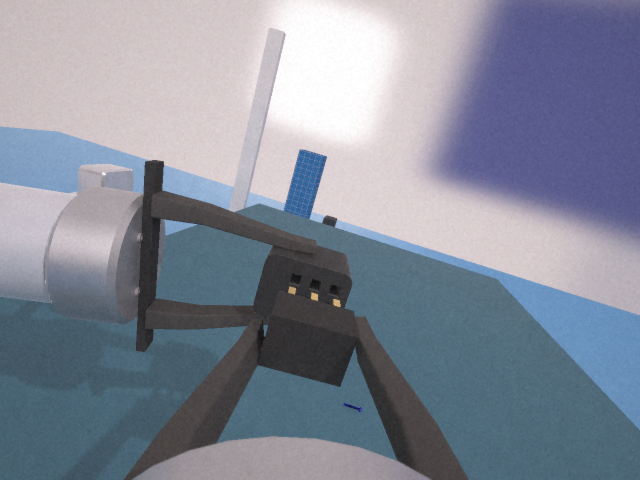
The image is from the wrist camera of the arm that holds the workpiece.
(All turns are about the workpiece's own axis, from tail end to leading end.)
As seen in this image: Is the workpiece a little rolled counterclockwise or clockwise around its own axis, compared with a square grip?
Clockwise
